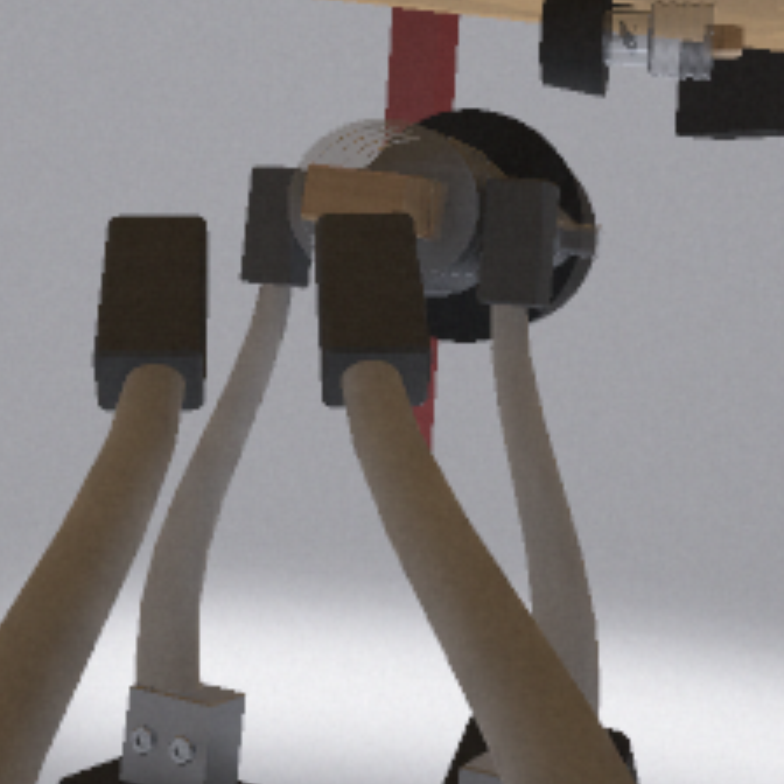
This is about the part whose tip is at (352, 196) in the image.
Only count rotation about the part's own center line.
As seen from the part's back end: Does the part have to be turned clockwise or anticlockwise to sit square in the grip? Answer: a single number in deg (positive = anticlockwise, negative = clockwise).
-4
